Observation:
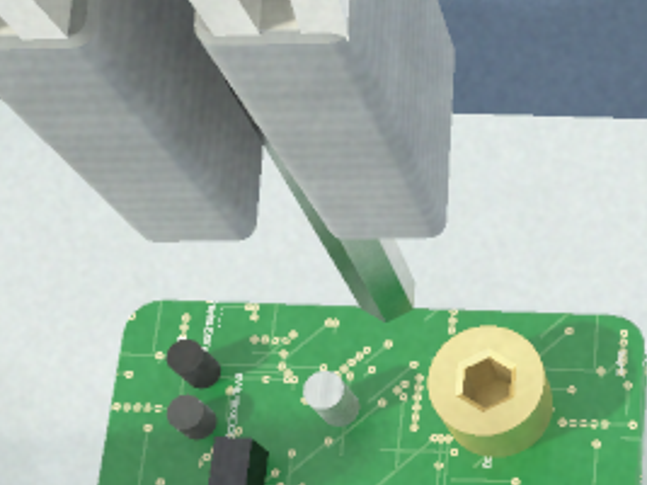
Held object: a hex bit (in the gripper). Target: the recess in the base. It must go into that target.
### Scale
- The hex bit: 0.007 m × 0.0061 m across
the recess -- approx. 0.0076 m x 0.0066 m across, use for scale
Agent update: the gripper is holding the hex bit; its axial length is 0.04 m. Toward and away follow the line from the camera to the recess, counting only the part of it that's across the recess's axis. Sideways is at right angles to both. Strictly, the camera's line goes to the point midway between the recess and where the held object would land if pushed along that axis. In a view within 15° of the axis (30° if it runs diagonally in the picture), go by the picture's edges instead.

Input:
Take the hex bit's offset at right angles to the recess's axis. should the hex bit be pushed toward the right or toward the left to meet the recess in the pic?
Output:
toward the right
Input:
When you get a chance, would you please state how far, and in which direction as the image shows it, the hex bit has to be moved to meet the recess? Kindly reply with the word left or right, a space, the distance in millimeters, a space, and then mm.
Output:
right 6 mm
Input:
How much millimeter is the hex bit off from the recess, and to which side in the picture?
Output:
6 mm to the left
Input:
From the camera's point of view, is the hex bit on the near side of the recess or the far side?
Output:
The far side.
